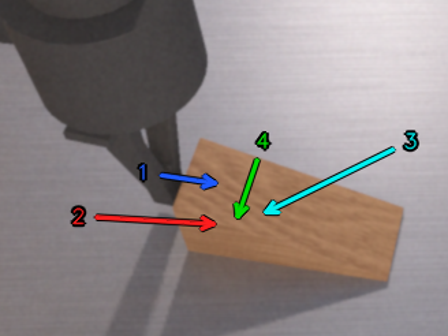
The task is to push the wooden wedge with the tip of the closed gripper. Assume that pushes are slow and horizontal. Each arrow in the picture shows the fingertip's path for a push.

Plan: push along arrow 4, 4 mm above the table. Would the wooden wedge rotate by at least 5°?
Yes.
